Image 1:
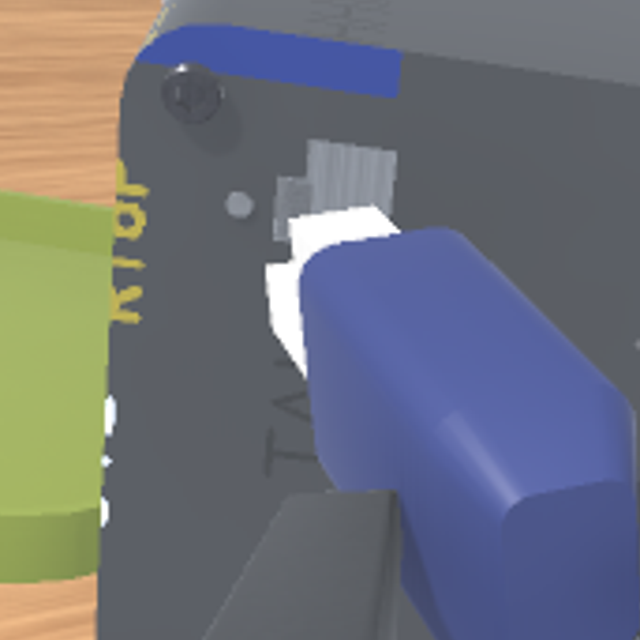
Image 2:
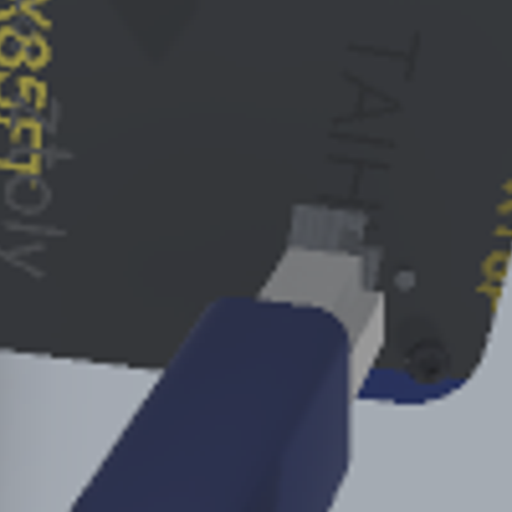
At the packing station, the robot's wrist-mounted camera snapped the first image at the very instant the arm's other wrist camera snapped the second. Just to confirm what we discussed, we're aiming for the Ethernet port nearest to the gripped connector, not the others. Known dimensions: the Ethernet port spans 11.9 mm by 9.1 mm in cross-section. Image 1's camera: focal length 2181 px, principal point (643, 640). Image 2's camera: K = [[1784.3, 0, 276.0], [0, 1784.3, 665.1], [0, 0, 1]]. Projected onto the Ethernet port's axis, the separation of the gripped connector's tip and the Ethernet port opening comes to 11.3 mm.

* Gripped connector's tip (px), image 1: (338, 285)
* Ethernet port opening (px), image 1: (346, 217)
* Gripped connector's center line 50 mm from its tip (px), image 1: (562, 563)
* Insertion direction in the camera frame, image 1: [-0.06, -0.50, 0.87]
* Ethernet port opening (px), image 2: (320, 265)
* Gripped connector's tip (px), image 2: (325, 308)
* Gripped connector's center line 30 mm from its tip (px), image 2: (224, 486)
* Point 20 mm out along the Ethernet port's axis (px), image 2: (331, 369)
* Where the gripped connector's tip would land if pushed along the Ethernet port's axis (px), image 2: (319, 252)
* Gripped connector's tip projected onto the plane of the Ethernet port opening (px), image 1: (347, 234)

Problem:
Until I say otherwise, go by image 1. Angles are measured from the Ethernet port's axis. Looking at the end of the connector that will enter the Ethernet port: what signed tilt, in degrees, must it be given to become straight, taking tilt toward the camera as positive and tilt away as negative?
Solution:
5°

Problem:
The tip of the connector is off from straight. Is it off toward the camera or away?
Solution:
away

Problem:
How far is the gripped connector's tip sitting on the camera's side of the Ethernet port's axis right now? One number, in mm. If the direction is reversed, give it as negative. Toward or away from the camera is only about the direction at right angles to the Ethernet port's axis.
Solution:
-1.3

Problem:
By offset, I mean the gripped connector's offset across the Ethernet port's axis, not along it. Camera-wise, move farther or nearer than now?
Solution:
Nearer

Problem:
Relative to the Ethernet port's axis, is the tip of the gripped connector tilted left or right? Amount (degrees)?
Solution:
Left, 18°

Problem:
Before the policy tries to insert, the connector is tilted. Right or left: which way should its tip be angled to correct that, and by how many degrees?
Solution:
Right, 18 degrees

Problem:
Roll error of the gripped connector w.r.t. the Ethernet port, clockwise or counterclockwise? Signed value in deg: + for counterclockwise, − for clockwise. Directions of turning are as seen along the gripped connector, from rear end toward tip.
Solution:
11

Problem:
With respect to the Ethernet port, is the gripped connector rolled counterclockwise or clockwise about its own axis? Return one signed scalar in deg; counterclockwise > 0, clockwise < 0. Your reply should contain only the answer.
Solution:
11
